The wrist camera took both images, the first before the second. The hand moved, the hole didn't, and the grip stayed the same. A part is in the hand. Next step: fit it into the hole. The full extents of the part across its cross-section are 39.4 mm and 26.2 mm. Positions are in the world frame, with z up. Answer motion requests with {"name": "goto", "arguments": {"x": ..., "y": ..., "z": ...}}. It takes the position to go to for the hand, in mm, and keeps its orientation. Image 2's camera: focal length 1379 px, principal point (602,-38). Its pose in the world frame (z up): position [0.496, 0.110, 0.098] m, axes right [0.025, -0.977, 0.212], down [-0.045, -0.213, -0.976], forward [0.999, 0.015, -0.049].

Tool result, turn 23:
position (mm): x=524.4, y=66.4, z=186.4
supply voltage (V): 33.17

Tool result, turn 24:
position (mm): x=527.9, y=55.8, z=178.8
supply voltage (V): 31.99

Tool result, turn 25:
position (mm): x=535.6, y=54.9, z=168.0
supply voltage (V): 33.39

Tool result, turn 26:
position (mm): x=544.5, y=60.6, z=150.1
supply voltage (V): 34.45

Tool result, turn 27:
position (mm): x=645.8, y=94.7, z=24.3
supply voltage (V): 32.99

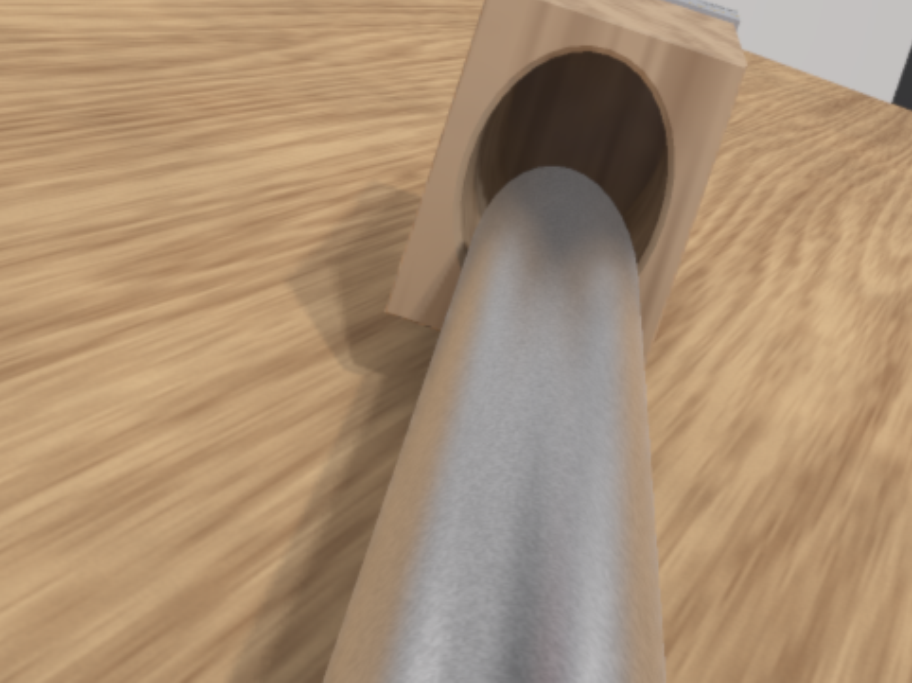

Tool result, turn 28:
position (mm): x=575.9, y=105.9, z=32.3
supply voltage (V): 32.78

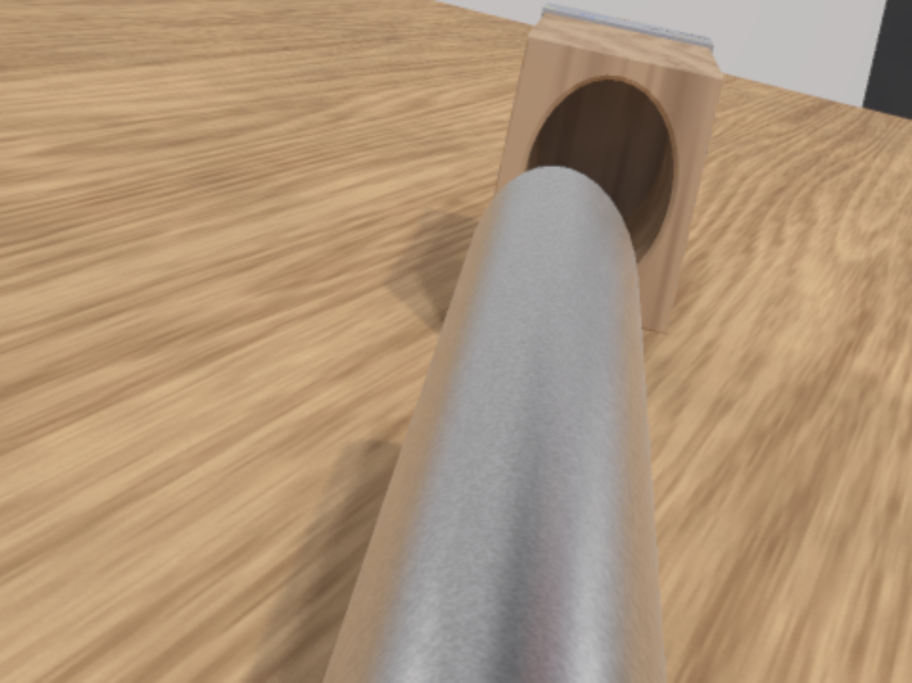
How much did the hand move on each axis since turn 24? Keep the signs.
x=48.0, y=50.1, z=-146.5

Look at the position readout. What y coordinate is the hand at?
105.9 mm

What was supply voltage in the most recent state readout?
32.78 V

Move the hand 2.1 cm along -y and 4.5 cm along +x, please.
{"name": "goto", "arguments": {"x": 620.9, "y": 84.9, "z": 32.3}}

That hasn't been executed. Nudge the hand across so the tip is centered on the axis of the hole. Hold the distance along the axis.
{"name": "goto", "arguments": {"x": 575.9, "y": 101.4, "z": 34.6}}
